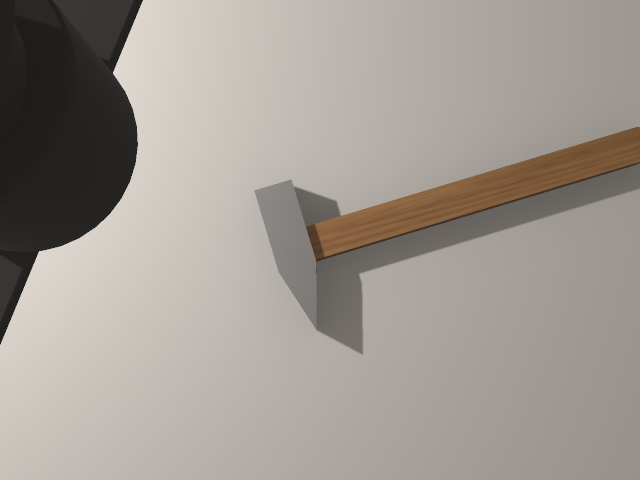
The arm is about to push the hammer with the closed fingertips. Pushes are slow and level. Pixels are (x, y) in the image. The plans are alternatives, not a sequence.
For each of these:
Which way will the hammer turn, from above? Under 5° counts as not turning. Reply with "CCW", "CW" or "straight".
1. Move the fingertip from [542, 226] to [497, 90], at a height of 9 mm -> CCW
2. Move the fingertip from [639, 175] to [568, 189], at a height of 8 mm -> straight
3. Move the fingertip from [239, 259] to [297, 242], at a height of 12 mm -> straight
